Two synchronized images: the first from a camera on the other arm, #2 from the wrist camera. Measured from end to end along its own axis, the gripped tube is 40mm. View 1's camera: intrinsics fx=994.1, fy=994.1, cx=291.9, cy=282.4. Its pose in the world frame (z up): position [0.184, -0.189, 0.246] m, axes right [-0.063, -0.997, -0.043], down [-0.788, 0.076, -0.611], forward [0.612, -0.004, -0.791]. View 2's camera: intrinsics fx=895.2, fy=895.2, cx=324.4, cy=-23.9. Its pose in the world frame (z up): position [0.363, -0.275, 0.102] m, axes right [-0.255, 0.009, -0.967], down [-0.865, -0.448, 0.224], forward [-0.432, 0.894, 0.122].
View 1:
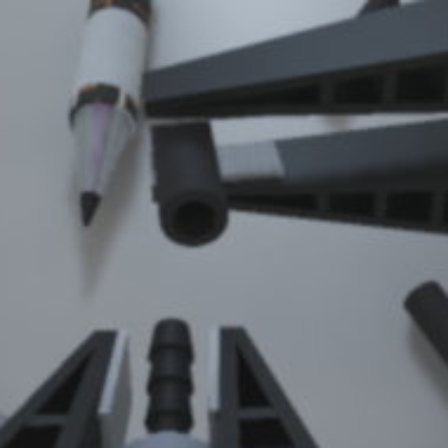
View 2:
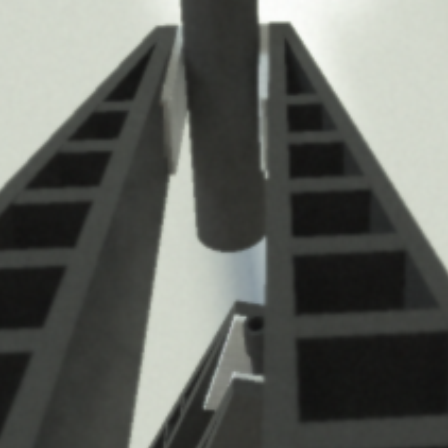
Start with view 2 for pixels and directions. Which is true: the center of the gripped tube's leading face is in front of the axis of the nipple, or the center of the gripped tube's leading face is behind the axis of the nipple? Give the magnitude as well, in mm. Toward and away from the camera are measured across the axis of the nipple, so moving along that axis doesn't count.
2.8 mm in front

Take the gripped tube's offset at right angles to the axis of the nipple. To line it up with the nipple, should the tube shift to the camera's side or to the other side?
the other side

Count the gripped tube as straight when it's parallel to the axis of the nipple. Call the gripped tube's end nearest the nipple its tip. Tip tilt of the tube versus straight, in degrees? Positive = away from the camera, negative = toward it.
-3°
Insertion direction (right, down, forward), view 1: [0.06, 0.74, -0.67]
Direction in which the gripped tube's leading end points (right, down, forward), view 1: [0.16, 0.60, -0.78]
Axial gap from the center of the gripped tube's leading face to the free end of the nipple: 21.3 mm
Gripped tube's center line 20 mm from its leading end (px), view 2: (225, 107)
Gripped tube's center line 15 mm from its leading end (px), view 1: (186, 166)
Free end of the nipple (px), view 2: (257, 323)
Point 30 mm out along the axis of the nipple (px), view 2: (213, 173)
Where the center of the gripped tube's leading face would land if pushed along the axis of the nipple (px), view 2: (262, 336)
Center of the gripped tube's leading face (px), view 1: (194, 219)
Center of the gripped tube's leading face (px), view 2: (232, 231)
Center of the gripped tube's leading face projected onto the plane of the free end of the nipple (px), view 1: (193, 333)
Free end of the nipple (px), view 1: (171, 329)
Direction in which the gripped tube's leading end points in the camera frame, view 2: [0.01, 0.94, 0.35]
